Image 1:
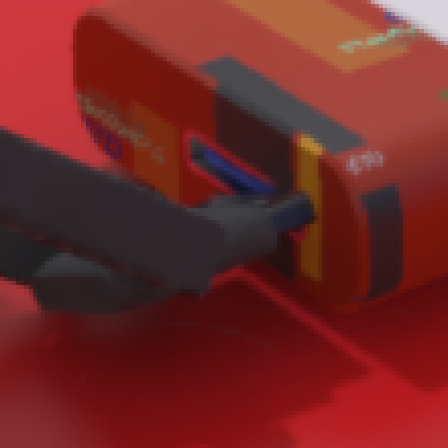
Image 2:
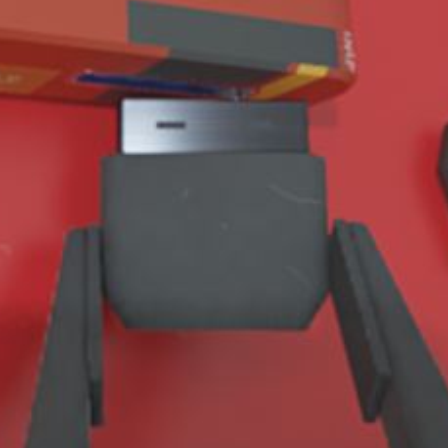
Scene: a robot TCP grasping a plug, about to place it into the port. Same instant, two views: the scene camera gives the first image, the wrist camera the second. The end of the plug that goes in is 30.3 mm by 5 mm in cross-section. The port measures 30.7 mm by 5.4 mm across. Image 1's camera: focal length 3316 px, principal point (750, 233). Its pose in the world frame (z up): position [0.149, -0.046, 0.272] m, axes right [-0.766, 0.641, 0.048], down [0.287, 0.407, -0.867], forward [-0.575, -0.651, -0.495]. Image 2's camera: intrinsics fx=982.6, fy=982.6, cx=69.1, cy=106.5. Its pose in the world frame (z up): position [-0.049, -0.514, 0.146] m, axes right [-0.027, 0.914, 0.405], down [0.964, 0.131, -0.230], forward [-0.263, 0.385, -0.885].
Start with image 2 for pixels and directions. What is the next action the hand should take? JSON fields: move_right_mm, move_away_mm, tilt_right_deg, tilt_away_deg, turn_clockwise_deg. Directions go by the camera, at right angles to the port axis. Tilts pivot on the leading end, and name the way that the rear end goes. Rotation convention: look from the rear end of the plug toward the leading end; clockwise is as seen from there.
{"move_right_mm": -6.9, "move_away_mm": -4.3, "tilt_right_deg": 2, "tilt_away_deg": -4, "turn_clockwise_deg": 26}
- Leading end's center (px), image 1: (264, 208)
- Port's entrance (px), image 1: (244, 183)
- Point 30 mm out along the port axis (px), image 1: (81, 242)
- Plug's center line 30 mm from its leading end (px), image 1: (102, 280)
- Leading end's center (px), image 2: (210, 102)
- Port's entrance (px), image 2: (166, 86)
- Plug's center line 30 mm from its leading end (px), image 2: (214, 293)
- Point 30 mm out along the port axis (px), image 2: (174, 279)
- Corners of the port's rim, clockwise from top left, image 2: (69, 81), (84, 72), (258, 90), (239, 98)
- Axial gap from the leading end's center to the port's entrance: 2 mm
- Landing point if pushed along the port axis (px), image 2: (210, 91)
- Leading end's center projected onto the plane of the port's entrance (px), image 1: (274, 204)
